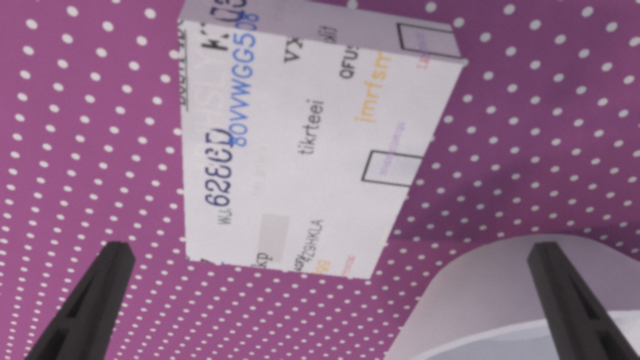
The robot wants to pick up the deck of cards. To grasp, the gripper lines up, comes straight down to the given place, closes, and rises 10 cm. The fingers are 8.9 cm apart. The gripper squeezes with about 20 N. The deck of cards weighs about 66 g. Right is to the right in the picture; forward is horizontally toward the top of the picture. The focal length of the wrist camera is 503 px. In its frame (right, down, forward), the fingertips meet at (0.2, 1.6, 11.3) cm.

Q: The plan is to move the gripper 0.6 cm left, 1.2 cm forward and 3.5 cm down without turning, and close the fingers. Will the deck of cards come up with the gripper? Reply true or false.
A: true
